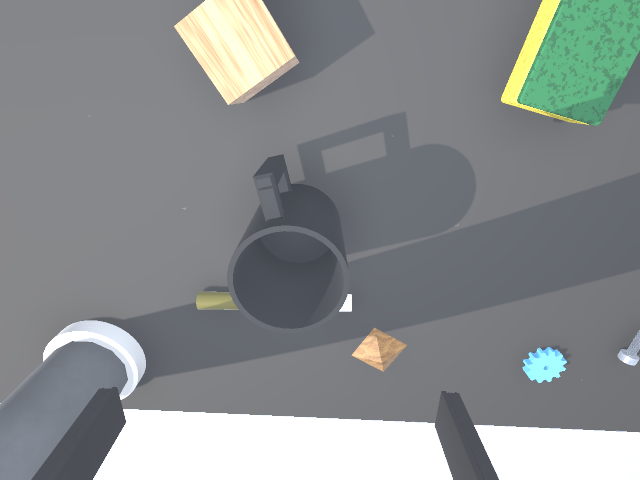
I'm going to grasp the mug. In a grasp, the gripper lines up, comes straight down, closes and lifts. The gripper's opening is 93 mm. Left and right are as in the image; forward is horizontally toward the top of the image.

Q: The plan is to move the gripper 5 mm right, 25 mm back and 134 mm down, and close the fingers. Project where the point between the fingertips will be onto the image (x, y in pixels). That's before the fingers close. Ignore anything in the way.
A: (310, 270)

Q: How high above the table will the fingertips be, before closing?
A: 77 mm

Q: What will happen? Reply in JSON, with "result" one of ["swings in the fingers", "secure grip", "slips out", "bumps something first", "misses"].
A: {"result": "bumps something first"}

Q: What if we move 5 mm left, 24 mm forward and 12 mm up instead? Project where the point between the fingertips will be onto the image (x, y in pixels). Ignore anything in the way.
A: (251, 372)

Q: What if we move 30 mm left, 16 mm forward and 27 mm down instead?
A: (201, 309)

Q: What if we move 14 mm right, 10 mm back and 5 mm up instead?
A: (328, 445)

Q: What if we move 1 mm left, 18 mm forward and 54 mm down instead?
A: (288, 269)

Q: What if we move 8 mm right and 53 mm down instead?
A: (312, 306)

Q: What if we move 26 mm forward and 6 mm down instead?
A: (278, 321)
